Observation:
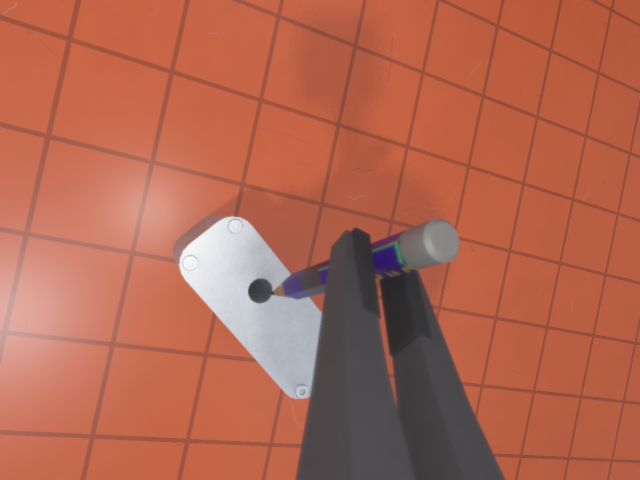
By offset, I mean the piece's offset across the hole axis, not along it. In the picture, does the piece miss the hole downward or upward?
It misses downward in the picture.
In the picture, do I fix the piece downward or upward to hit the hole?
Fix it upward in the picture.
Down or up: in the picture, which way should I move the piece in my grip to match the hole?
up
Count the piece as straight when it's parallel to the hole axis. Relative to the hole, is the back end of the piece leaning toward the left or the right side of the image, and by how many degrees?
Toward the right side, 6 degrees
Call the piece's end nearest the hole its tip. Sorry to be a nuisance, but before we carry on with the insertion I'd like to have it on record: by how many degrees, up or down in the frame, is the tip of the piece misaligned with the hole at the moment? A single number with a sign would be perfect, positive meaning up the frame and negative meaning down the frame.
-15°
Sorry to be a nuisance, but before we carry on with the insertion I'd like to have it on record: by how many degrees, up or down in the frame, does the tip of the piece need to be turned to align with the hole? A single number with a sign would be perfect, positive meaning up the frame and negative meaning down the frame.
+15°
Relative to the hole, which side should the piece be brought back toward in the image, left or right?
Left
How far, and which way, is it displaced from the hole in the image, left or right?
4.6 mm right
